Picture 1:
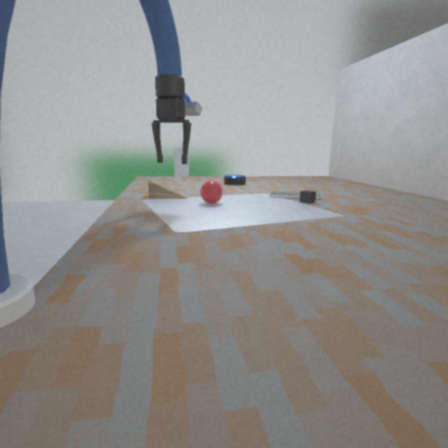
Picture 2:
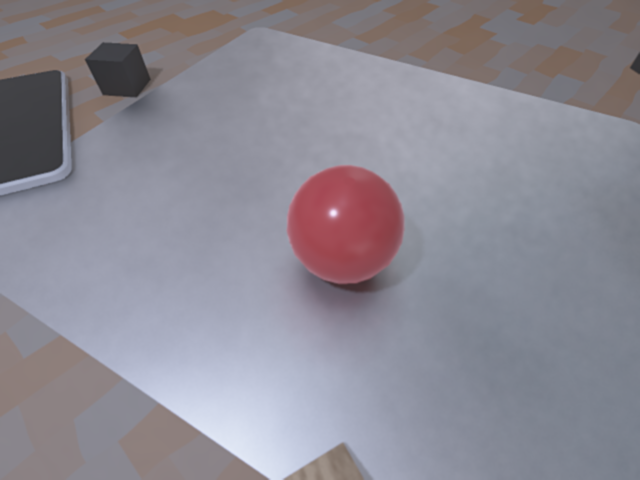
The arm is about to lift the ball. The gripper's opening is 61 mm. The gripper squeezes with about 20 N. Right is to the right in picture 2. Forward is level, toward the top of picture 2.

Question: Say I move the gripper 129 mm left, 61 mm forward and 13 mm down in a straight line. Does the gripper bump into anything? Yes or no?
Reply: No
